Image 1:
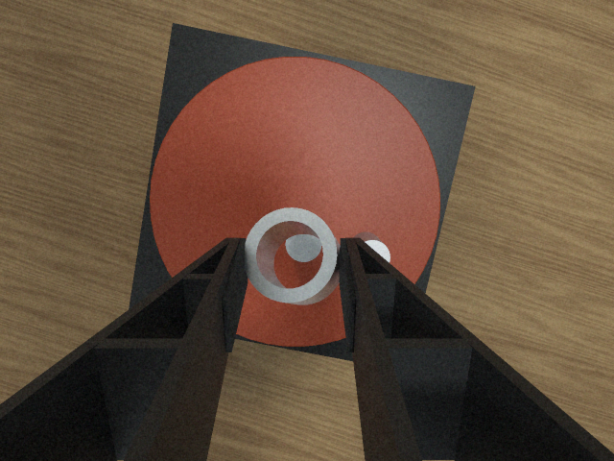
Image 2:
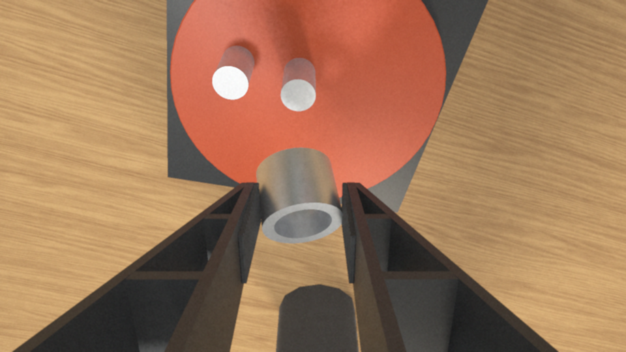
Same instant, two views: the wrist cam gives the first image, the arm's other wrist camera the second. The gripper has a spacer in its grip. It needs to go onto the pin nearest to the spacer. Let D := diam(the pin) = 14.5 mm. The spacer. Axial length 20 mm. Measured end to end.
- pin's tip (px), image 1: [303, 244]
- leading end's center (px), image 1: [302, 263]
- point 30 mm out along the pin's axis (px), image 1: [303, 259]
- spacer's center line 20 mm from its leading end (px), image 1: [289, 254]
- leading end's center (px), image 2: [294, 170]
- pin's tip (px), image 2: [298, 95]
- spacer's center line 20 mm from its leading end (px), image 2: [303, 224]
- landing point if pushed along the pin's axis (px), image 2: [298, 101]
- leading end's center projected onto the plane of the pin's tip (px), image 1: [303, 237]

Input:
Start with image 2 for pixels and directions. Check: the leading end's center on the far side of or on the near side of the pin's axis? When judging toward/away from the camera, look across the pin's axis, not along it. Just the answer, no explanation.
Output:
far side

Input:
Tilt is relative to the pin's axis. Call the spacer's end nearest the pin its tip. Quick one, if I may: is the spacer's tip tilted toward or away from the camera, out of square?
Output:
Toward

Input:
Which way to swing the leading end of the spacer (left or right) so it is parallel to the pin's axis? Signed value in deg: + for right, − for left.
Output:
11

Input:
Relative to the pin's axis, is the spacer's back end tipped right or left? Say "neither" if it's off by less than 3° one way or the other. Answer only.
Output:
right

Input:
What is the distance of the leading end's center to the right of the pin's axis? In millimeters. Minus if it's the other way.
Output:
0.2

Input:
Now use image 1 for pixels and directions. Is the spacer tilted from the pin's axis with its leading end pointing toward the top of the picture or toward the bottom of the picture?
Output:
down

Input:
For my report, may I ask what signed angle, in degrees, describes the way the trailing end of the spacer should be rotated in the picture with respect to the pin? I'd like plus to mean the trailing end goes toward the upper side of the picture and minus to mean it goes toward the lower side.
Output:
-18°

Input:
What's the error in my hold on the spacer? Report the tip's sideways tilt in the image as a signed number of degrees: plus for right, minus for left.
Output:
9°

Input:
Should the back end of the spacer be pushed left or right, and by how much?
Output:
Right, 9°
